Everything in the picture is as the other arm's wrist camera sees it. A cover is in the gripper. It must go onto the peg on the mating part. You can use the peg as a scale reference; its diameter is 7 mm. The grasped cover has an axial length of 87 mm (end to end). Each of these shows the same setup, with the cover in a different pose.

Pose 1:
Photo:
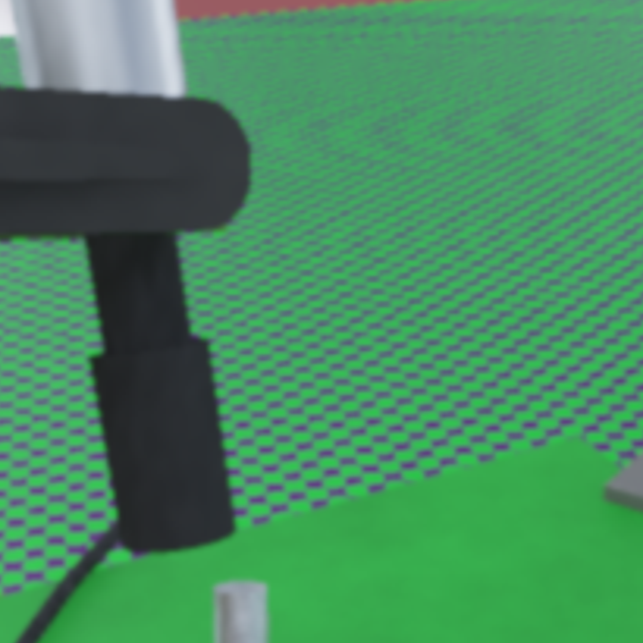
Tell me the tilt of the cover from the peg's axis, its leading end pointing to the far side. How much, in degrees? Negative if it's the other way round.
2
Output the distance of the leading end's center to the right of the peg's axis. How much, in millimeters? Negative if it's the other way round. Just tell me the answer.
-7.6
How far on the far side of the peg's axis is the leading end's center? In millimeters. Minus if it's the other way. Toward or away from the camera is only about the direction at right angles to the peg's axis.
-1.8
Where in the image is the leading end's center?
(179, 539)

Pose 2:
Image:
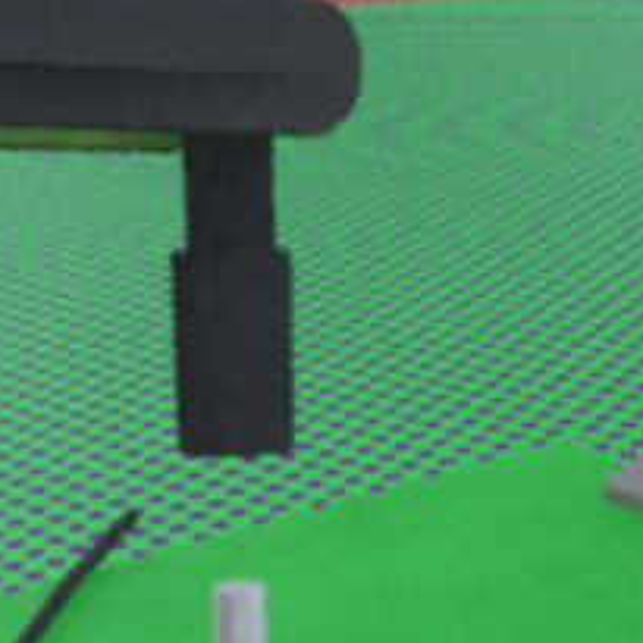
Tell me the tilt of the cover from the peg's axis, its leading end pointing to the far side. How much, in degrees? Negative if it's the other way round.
0
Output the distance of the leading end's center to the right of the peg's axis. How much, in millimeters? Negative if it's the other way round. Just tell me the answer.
0.0
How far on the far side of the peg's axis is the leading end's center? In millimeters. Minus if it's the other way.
0.0
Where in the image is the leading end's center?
(236, 450)

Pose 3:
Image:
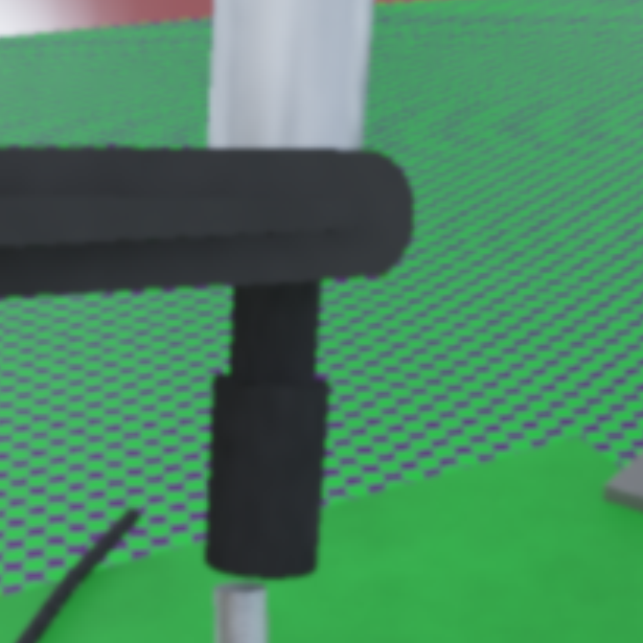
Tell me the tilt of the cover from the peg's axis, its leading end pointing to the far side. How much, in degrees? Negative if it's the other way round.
2
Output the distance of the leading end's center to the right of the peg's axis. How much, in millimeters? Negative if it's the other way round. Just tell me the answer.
2.8
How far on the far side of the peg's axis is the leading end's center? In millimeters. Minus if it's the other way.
2.0
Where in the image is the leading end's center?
(260, 566)

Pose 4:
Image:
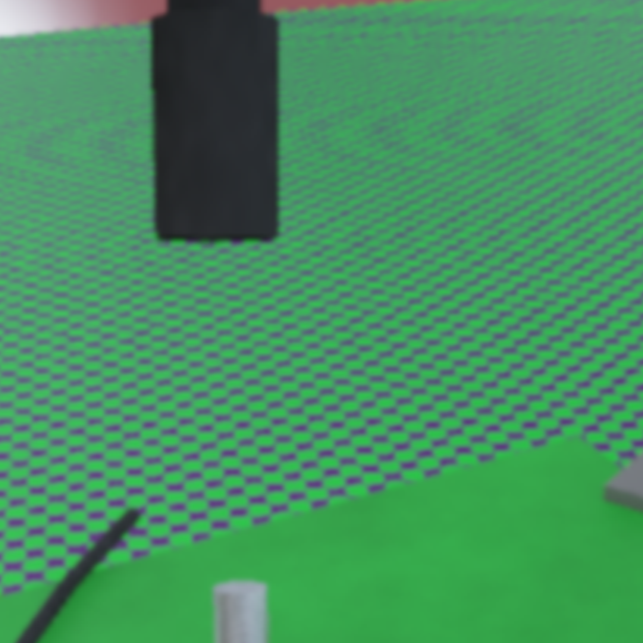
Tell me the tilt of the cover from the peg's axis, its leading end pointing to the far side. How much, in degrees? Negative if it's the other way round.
-1
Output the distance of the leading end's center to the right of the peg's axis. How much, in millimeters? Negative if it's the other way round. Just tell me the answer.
-1.7
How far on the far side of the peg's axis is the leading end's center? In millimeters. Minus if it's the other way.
-1.4
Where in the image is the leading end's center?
(216, 240)
